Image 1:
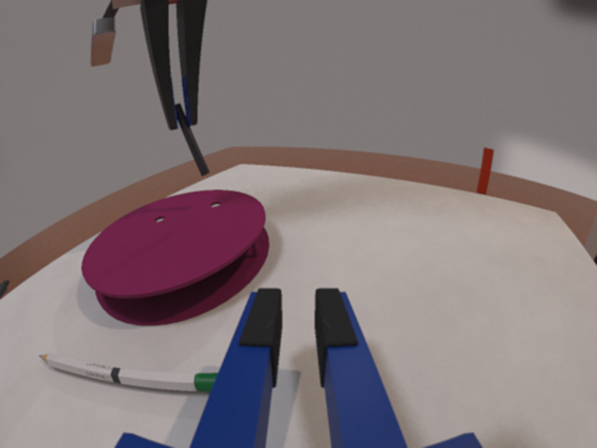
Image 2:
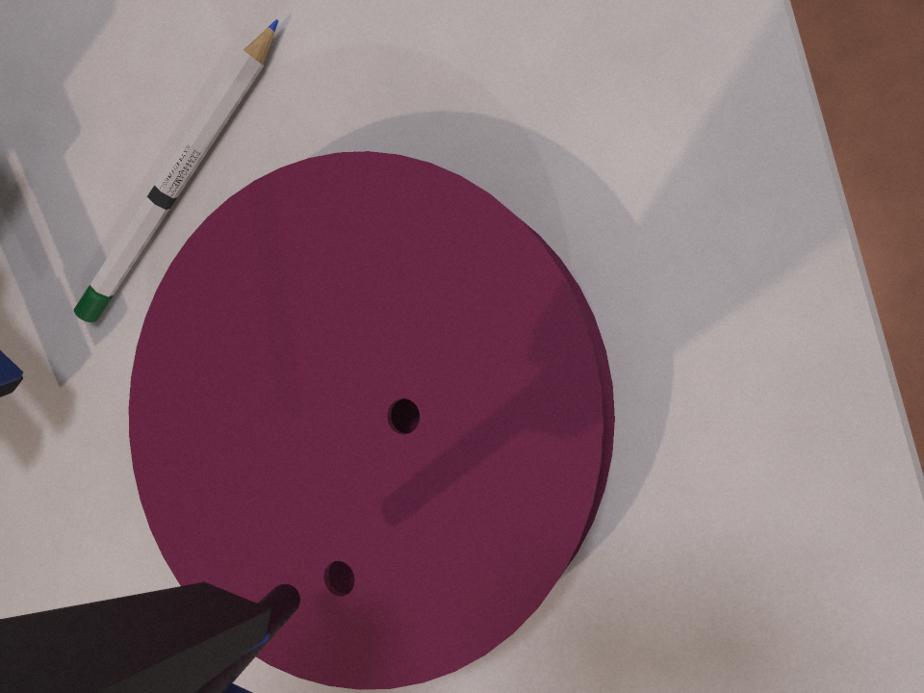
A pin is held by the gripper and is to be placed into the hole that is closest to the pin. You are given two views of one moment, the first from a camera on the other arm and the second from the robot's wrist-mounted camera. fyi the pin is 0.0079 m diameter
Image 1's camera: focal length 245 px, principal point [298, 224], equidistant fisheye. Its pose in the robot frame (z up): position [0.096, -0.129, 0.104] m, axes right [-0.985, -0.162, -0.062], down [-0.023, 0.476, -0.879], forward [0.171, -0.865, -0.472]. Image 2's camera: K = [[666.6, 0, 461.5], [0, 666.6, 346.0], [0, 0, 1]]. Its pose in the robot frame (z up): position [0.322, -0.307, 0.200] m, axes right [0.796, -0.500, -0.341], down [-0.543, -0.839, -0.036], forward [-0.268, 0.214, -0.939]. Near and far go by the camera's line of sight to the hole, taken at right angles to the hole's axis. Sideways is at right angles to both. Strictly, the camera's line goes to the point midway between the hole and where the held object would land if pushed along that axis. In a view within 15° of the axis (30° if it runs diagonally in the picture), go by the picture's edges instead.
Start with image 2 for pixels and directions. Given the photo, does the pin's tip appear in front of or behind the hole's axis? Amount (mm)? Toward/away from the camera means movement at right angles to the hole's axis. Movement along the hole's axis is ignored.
in front, 2 mm

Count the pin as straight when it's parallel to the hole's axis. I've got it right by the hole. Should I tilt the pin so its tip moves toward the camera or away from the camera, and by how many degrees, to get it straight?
Tip toward the camera, 21°
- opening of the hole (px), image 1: [215, 204]
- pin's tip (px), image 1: [206, 174]
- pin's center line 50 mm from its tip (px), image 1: [183, 122]
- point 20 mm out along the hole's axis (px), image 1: [210, 182]
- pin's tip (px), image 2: [284, 600]
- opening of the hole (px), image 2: [339, 578]
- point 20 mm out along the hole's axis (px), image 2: [300, 600]
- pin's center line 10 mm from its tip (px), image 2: [274, 610]
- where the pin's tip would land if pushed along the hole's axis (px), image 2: [341, 569]
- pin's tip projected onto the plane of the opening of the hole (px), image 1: [212, 205]

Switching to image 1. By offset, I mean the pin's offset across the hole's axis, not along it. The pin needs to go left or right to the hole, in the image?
Right

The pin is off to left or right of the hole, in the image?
Left
